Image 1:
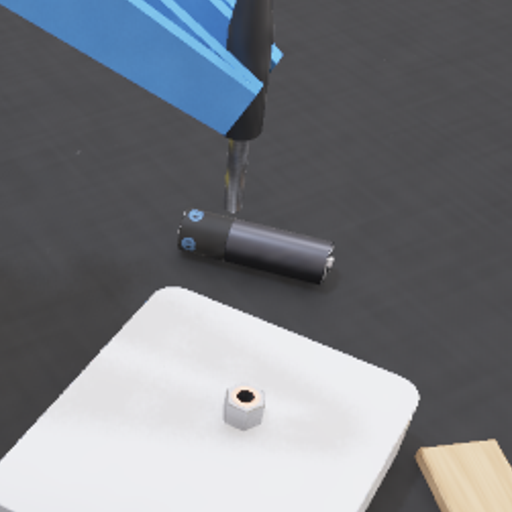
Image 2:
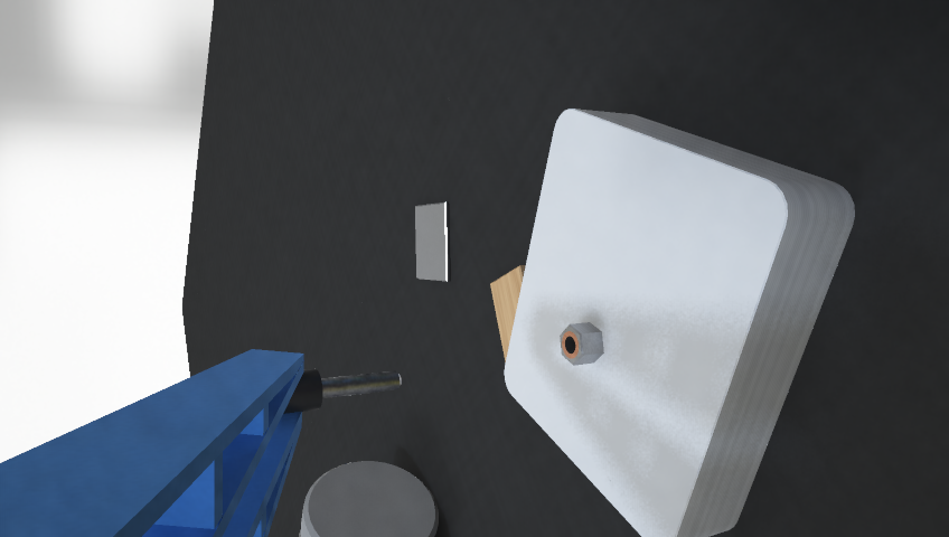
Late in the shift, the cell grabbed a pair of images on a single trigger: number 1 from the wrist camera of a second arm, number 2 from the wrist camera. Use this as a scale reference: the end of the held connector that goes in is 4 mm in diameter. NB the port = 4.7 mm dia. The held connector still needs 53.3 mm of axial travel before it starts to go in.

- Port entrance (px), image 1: (245, 396)
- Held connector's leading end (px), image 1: (232, 208)
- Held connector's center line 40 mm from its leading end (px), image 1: (252, 11)
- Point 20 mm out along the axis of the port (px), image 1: (257, 338)
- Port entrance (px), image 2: (570, 345)
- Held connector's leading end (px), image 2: (398, 380)
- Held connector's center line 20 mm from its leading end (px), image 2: (306, 390)
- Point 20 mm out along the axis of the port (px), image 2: (506, 352)
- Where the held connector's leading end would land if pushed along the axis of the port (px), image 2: (594, 355)
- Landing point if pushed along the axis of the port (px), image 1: (206, 387)
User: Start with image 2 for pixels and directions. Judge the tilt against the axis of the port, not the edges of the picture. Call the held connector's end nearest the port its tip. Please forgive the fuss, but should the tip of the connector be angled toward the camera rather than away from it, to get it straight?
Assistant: Yes
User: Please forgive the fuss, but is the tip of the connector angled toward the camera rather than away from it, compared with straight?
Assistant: No
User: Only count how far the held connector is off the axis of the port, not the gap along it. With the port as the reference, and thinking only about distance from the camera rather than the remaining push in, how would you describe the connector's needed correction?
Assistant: Further from the camera
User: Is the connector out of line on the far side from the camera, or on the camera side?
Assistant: On the camera side, 9.6 mm.
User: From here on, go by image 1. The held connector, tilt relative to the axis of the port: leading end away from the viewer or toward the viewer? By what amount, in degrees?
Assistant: Away, 1°
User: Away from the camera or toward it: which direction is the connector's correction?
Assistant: Toward the camera.
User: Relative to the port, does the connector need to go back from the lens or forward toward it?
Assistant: Forward toward the lens, 1.1 mm.
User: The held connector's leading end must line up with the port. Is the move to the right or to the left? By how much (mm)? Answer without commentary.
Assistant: Right, 10.1 mm
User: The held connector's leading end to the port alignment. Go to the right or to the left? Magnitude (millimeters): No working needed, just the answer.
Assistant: Right, 10.1 mm
